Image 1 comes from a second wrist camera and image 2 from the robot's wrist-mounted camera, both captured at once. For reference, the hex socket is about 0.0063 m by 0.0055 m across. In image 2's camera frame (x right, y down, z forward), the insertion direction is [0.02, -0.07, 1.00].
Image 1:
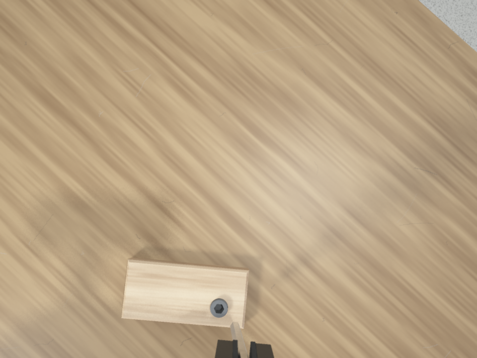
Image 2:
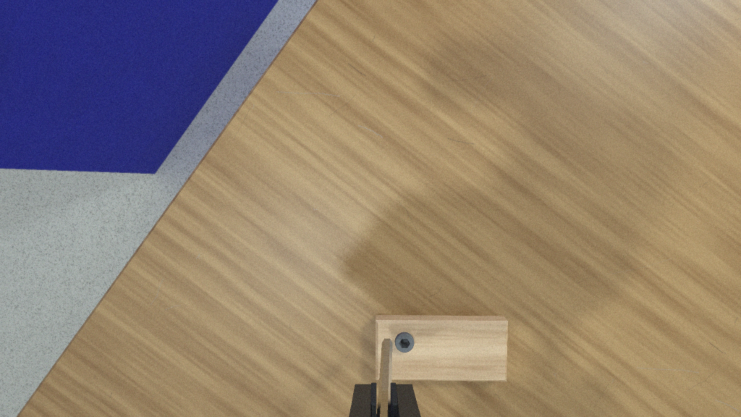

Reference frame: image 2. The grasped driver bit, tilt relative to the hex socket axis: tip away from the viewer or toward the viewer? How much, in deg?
Toward, 5°
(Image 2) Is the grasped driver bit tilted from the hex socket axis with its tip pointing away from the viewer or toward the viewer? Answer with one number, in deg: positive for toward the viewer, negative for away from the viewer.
5
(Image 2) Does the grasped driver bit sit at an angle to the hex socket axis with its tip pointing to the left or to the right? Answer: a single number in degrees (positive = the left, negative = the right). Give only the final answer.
-2
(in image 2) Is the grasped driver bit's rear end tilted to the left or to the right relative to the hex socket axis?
Left
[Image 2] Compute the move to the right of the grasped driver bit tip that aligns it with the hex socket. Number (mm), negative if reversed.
9.4
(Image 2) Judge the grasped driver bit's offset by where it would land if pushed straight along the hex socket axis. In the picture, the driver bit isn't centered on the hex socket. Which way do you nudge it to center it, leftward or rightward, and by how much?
Rightward, 9.4 mm
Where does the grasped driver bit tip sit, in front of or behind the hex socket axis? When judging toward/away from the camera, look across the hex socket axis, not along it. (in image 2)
In front
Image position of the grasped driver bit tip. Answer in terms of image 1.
(234, 326)
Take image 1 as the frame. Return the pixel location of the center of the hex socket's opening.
(219, 308)
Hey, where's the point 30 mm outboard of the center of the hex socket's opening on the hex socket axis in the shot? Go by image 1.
(217, 325)
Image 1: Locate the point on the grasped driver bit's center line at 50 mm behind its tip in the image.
(241, 354)
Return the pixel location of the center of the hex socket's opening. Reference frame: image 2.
(404, 343)
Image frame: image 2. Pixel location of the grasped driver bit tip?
(387, 342)
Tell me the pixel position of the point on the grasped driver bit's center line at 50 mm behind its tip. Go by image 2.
(384, 402)
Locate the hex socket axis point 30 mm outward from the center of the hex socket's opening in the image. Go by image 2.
(407, 368)
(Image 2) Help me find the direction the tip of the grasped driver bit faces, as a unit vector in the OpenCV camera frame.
[0.05, -0.15, 0.99]
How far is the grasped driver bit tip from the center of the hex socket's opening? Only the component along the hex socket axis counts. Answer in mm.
11.8 mm
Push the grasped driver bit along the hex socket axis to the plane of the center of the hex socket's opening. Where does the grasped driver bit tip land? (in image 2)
(387, 333)
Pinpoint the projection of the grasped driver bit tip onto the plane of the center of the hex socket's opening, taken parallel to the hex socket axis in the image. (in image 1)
(234, 319)
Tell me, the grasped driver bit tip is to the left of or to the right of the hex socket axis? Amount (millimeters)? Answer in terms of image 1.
Right, 9.2 mm
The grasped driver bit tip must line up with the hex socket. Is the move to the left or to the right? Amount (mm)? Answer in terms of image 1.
Left, 9.2 mm
